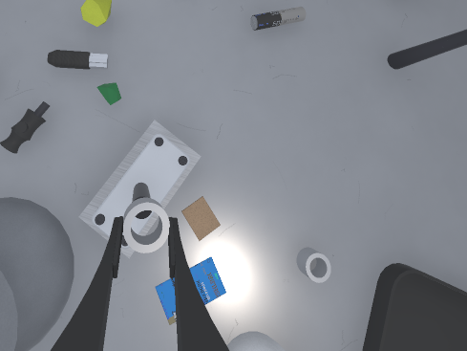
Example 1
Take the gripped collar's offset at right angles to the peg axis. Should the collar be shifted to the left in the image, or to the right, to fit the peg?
It should be shifted to the left.

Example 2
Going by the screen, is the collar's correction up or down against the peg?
The correction is up on the screen.

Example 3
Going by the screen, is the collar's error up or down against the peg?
The error is down on the screen.

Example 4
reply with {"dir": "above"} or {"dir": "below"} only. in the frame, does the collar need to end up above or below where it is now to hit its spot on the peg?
{"dir": "above"}
